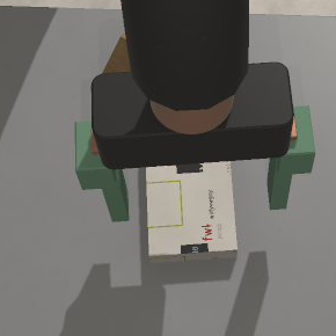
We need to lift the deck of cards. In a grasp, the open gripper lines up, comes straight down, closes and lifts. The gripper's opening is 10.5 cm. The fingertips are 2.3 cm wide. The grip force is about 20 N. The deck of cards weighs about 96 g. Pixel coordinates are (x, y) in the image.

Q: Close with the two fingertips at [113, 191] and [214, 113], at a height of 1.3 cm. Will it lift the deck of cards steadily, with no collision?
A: No.
